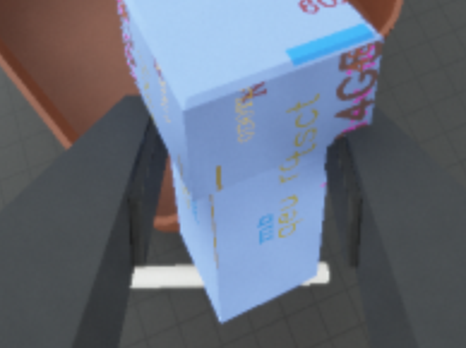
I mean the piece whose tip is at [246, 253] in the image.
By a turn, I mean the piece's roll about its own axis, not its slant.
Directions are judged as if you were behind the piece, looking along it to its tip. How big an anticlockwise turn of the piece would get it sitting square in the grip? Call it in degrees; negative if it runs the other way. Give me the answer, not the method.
-26
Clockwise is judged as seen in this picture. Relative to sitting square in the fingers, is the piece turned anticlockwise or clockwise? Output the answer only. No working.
Anticlockwise
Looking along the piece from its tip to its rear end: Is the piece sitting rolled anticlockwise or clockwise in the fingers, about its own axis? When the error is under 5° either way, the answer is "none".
Clockwise
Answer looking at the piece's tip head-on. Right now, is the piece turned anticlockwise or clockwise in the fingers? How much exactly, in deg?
26° clockwise
